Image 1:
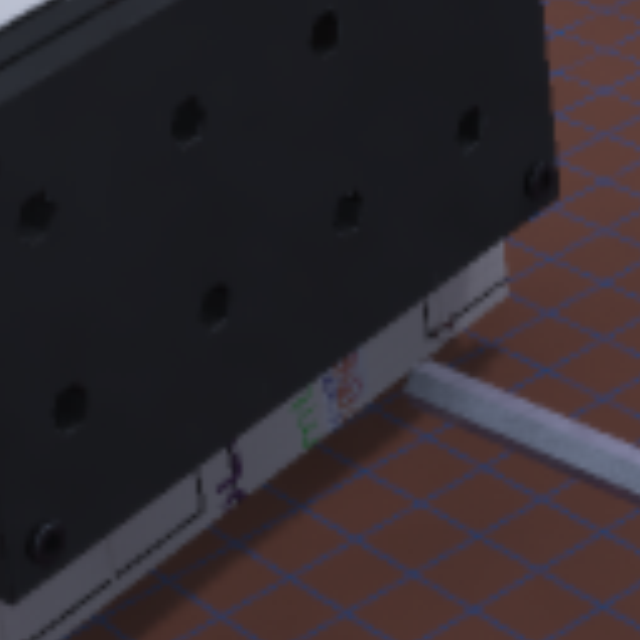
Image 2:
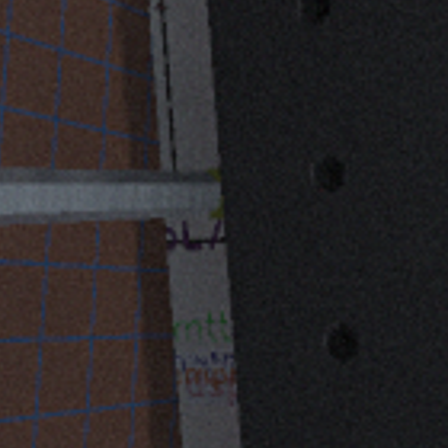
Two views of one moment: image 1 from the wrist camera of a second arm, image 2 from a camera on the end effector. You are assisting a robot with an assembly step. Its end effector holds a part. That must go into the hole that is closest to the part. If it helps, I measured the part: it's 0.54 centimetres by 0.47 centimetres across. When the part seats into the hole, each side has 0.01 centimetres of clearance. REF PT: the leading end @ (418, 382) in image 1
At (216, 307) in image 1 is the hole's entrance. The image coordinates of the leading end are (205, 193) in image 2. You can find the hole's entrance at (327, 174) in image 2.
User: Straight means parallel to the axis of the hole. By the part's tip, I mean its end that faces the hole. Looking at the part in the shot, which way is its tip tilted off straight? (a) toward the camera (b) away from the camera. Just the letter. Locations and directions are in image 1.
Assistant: b
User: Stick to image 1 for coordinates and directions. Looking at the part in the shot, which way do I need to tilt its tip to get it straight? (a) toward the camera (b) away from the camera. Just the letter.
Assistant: a
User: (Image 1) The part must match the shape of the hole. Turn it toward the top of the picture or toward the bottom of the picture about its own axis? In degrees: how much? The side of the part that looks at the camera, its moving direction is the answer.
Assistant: Down, 8.0°
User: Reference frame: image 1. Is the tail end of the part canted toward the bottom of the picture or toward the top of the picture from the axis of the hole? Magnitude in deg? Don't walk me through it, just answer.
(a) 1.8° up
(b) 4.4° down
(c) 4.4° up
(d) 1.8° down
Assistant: b
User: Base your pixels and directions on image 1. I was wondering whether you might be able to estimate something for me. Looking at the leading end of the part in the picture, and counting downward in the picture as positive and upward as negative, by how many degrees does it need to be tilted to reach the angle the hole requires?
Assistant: +4.4°
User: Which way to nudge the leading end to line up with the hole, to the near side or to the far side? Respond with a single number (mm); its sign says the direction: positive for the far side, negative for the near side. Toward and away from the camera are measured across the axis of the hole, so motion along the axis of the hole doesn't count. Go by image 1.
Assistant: -1
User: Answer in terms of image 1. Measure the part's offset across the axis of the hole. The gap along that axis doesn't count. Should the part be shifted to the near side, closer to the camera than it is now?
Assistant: Yes
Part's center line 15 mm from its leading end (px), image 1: (525, 428)
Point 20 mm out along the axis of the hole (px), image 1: (353, 351)
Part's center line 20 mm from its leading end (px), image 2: (89, 195)
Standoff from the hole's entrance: 29 mm
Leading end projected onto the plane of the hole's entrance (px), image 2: (319, 174)
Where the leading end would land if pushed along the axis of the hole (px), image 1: (217, 317)
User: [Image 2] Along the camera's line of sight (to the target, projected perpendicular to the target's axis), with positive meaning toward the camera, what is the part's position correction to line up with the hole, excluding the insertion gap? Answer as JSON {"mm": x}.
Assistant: {"mm": 1}
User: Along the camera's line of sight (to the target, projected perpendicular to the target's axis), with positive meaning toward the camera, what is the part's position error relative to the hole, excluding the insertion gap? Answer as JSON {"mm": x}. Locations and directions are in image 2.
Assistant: {"mm": -1}
